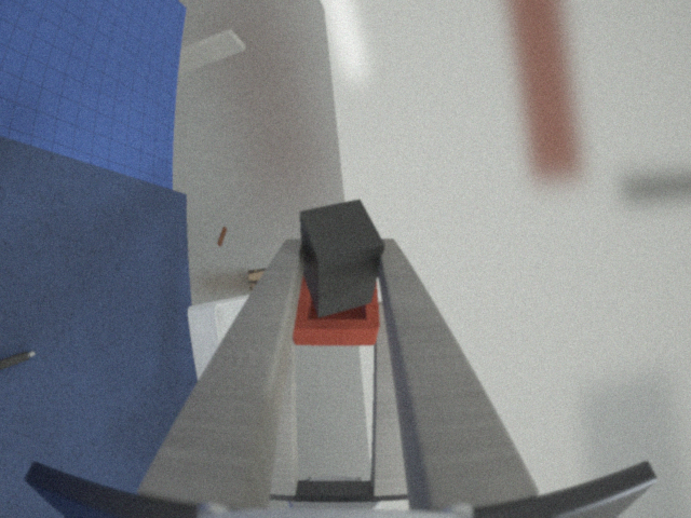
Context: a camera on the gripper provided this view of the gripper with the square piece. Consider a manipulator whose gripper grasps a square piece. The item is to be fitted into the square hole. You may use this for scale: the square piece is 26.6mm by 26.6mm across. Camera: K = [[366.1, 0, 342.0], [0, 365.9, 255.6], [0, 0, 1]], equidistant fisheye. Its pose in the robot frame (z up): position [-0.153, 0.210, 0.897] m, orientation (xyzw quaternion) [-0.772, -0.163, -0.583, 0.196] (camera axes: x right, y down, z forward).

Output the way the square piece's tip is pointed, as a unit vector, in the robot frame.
[0.94, -0.14, -0.32]

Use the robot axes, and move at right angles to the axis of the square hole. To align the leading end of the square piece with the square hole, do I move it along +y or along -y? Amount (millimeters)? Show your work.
Move right ≈ 0.3 mm, along [0.28, 0.03, 0.96]
Move to the far side ≈ 7.4 mm, along [0.11, 0.99, -0.06]
y: 0.3 × 0.03 + 7.4 × 0.99 = 7.3 mm
Answer: +y, 7.3 mm

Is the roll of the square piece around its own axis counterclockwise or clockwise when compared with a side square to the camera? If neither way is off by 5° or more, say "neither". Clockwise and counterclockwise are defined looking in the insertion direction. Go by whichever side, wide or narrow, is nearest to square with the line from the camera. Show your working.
Across its tip, its midline runs from x=309, y=294 to x=361, y=280
Square to the camera, that would run from x=308, y=285 to x=363, y=289
So it's rolled about 23° counterclockwise
Answer: Counterclockwise

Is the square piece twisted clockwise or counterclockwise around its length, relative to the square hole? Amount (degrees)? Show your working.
Across its tip, its midline runs from x=309, y=294 to x=361, y=280
Matched to the square hole, that would run from x=308, y=286 to x=363, y=288
So it's rolled about 19° counterclockwise
Answer: Counterclockwise, 19°

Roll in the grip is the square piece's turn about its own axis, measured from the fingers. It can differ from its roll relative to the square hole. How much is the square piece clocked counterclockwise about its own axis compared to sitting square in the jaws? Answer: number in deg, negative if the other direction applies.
19

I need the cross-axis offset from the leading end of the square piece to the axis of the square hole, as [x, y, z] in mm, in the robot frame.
[0.9, 7.4, -0.2]

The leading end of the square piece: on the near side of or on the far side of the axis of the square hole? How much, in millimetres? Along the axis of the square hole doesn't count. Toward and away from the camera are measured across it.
Near side, 7.4 mm

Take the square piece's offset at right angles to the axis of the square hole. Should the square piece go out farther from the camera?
Yes

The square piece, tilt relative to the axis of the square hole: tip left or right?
Left

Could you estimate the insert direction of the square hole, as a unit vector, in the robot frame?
[0.95, -0.12, -0.28]

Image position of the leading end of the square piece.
x=336, y=287

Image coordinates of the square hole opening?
x=336, y=294

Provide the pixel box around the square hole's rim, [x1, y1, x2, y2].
[307, 270, 365, 319]

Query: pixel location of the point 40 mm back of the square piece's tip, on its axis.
x=340, y=233

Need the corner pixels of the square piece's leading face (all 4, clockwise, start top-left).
x=302, y=272, x=352, y=260, x=371, y=302, x=318, y=317

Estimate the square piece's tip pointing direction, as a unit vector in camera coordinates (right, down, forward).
[-0.06, 0.61, 0.79]

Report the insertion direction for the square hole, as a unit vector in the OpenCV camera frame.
[-0.02, 0.60, 0.80]

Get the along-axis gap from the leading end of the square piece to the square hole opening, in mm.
18.7 mm

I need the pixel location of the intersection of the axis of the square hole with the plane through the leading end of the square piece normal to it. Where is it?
x=336, y=275

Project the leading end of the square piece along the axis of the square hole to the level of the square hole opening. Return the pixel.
x=335, y=306

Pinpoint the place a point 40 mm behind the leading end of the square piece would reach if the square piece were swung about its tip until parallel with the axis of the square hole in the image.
x=336, y=234
